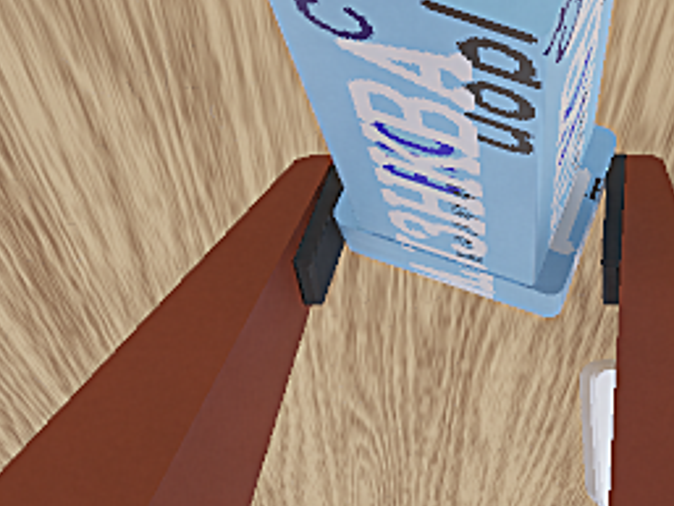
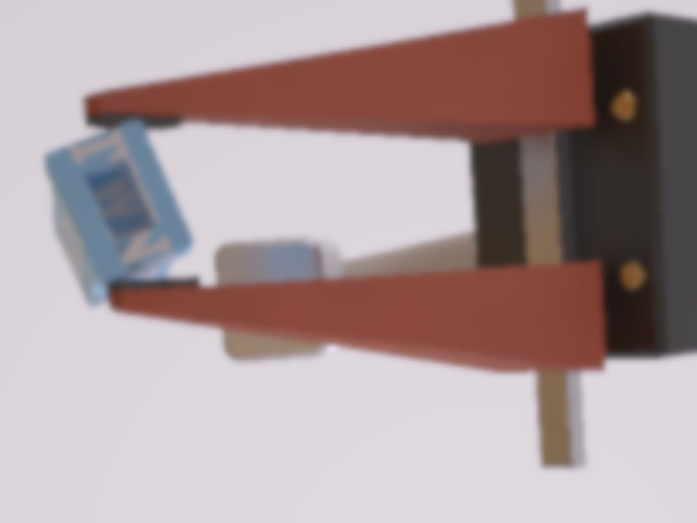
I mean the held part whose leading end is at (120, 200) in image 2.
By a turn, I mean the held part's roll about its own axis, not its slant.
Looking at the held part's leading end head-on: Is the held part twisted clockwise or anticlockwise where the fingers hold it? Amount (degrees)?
anticlockwise, 17°
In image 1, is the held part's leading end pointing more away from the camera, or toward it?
away
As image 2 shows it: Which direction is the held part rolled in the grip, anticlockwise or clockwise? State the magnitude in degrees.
anticlockwise, 17°
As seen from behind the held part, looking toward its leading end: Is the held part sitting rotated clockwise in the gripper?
yes
